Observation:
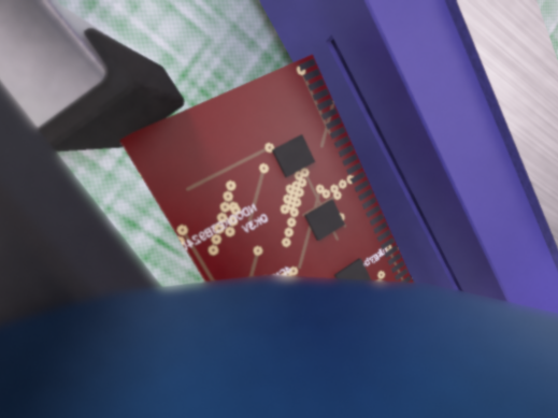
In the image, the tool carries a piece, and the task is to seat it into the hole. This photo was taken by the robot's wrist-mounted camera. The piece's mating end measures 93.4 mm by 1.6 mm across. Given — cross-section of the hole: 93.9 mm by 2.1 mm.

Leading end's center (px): (401, 258)
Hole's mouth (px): (431, 236)
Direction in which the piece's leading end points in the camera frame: [0.81, -0.51, 0.29]
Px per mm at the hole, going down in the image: 4.4
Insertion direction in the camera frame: [0.81, -0.57, 0.15]
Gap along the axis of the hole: 9 mm
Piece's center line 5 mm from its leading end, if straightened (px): (384, 271)
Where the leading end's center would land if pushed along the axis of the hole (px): (431, 237)
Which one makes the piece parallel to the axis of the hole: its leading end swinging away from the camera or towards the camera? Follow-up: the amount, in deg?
Towards, 9°
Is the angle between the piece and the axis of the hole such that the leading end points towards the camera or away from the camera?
Away
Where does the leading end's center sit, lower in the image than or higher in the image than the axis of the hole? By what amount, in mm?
0 mm
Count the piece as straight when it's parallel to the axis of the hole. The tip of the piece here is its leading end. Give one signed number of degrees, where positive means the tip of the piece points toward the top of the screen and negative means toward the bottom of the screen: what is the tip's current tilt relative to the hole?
-2
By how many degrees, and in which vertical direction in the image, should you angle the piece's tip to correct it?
2° up
